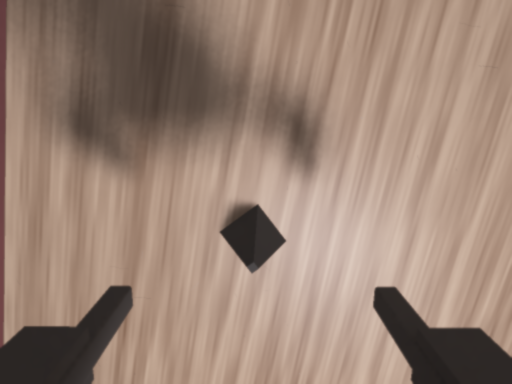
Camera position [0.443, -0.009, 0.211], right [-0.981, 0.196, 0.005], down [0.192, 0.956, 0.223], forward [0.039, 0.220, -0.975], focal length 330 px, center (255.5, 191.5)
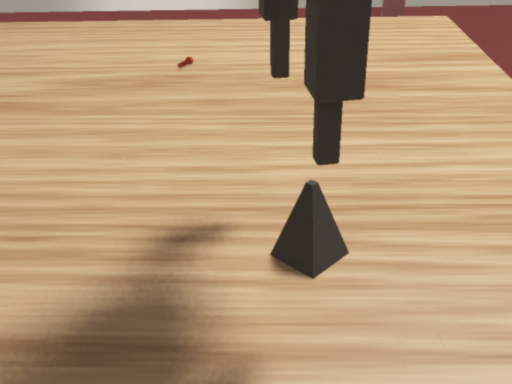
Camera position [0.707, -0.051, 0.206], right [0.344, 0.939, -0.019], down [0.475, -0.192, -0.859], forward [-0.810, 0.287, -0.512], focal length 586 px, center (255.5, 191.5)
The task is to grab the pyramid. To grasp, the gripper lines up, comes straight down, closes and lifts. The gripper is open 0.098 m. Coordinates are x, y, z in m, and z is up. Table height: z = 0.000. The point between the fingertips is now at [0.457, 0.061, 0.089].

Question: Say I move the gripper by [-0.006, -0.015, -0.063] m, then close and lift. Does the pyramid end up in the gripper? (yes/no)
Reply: no

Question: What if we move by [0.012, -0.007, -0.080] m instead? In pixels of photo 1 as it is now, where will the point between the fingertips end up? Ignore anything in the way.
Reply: [233, 223]

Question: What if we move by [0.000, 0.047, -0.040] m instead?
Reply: [270, 333]

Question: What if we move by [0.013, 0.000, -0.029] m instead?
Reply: [226, 270]

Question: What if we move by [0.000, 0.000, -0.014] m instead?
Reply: [253, 279]

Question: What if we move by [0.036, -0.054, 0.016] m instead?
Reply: [113, 195]

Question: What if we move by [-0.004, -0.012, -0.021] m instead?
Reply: [256, 247]

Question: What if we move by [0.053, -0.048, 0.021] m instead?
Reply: [63, 228]

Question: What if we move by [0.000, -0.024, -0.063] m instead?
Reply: [245, 202]
